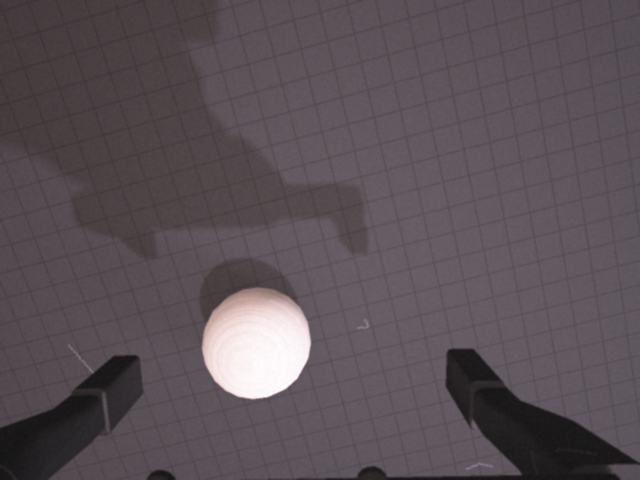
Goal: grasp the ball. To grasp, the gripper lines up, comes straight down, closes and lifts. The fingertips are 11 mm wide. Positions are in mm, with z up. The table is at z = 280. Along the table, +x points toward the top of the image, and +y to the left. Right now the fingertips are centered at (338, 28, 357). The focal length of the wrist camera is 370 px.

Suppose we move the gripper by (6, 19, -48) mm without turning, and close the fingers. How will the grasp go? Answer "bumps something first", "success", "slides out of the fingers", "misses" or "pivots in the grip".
slides out of the fingers
